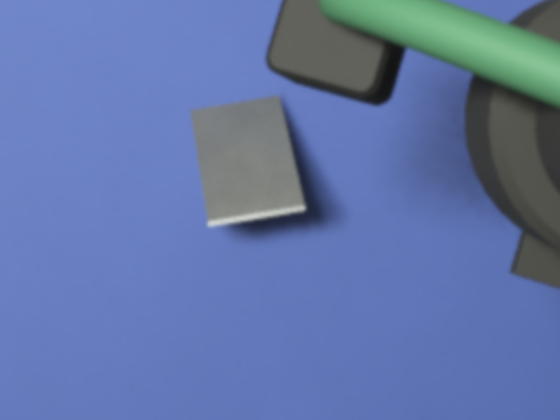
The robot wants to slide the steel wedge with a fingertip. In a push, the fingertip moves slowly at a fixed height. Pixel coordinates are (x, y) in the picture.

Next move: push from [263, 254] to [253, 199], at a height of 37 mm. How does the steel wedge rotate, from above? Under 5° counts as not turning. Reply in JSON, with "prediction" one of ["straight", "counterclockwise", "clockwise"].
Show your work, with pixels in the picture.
In the picture, it goes mostly up.
The center of mass is at [247, 172]. Projected to the push's height, it's at [249, 176].
The push's line passes through the center of mass.
Pushing up, through the center of mass, slides it with almost no turn.
Answer: {"prediction": "straight"}
